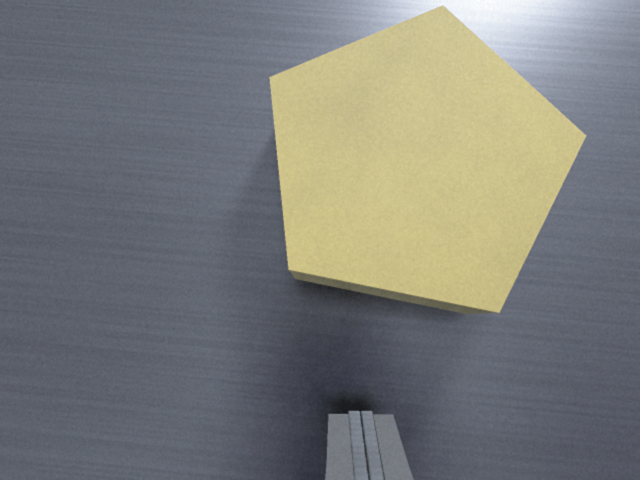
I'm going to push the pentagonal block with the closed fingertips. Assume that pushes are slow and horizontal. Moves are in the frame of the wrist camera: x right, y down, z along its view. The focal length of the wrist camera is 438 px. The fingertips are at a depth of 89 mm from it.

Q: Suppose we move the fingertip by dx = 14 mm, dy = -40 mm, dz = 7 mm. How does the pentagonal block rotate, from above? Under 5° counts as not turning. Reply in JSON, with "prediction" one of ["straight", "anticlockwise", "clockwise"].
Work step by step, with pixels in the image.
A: The push goes from (359, 438) to (421, 242).
In the image, it goes mostly up.
The center of mass is at (407, 170).
The push's line passes right of the center of mass.
Pushing up, right of the center of mass, turns it counterclockwise.
Answer: {"prediction": "anticlockwise"}
